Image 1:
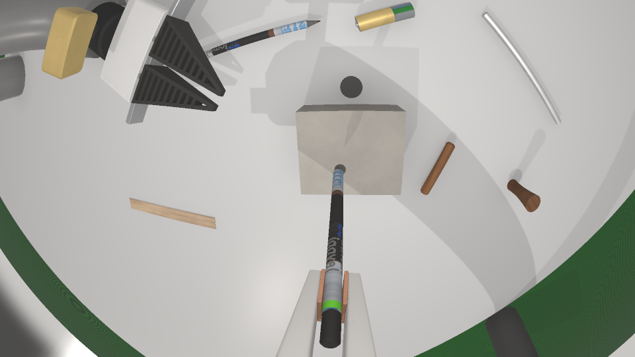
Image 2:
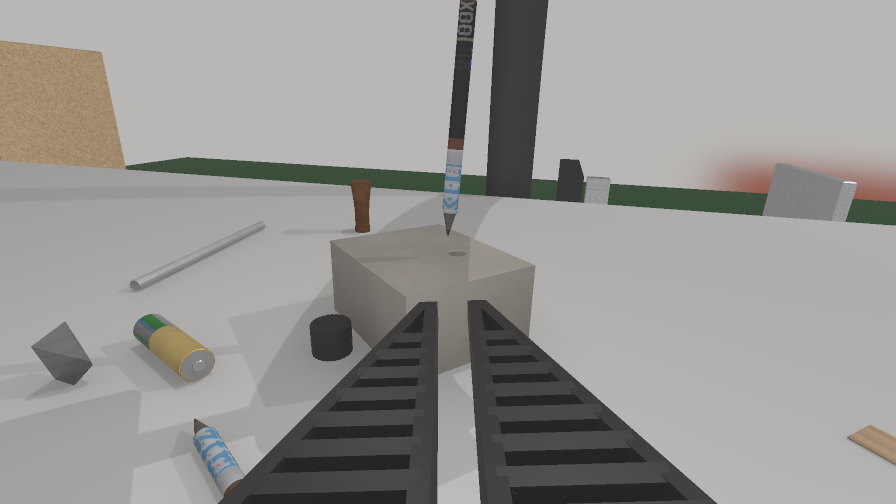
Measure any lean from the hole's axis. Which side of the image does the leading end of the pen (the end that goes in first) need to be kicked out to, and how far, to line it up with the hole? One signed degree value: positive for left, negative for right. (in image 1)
-2°
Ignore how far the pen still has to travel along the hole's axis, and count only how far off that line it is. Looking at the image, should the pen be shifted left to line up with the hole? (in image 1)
No
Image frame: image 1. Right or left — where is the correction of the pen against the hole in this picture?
Right
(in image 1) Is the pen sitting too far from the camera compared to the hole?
No
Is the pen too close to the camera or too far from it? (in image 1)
Too close
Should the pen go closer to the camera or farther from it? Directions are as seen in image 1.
Farther
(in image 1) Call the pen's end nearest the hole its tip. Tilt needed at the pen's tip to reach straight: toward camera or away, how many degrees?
Away, 5°
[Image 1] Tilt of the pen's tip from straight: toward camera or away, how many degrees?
Toward, 5°
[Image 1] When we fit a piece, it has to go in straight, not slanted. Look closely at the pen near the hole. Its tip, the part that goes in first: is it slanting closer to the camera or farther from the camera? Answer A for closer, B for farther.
A
